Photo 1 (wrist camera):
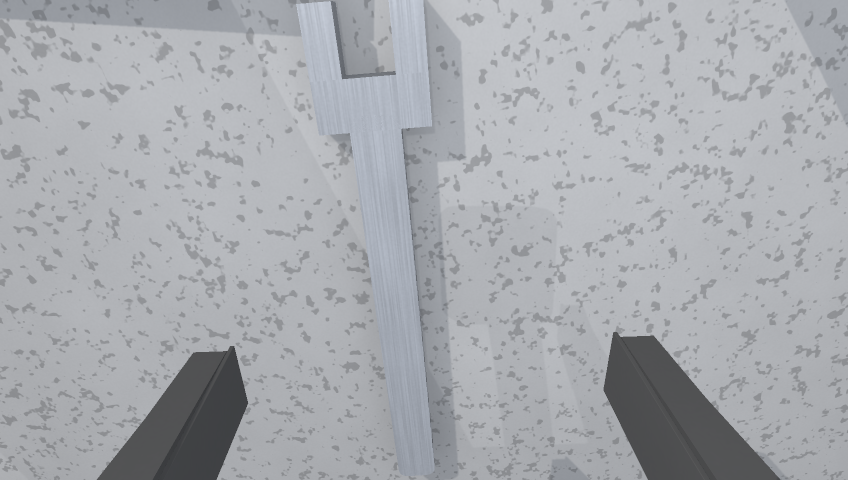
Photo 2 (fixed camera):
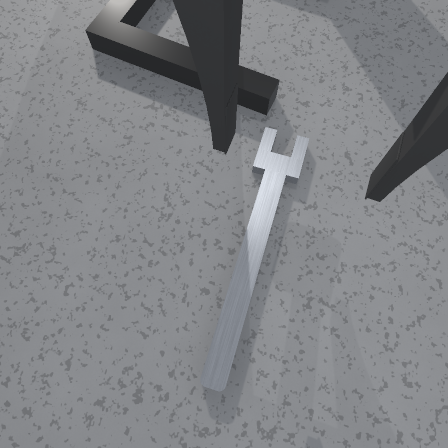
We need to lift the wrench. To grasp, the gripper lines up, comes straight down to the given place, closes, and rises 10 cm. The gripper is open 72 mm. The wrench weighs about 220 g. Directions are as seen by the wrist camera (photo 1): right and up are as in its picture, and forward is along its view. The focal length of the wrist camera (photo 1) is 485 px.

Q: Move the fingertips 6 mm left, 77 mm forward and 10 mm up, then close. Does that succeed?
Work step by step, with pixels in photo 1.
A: Open fingertips: (306, 285) and (509, 278)
Their height above the table: 3 mm
Way in: clear.
The fingers overlap it by 6 mm from their tips.
Width at the pads: 15 mm
Once gripped, the pads press on it head-on.
Weight: about 220 g
Center of mass: (393, 265), 8 mm horizontally from the middle of where it's gripped
The pads can hold that.
Answer: Yes

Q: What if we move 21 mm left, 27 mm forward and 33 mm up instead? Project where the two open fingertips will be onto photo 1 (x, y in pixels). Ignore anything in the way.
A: (197, 214) and (482, 204)

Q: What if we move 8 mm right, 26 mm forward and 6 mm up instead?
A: (311, 322) and (599, 312)
